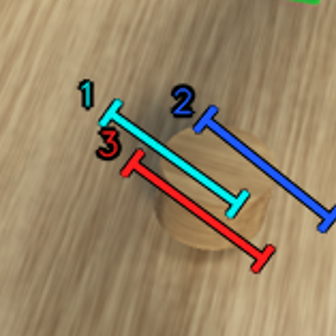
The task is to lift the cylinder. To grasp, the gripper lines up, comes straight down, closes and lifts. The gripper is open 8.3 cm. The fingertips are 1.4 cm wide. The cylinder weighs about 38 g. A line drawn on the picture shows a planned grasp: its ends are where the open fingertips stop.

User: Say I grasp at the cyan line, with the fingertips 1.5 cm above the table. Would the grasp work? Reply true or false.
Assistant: false
